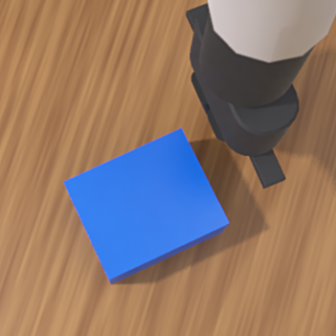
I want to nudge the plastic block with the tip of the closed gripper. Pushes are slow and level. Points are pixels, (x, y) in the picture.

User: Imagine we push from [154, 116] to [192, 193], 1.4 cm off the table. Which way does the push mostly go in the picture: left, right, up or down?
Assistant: down

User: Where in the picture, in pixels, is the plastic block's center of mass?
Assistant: [145, 207]

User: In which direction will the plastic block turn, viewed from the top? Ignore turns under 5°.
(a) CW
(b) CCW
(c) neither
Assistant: a
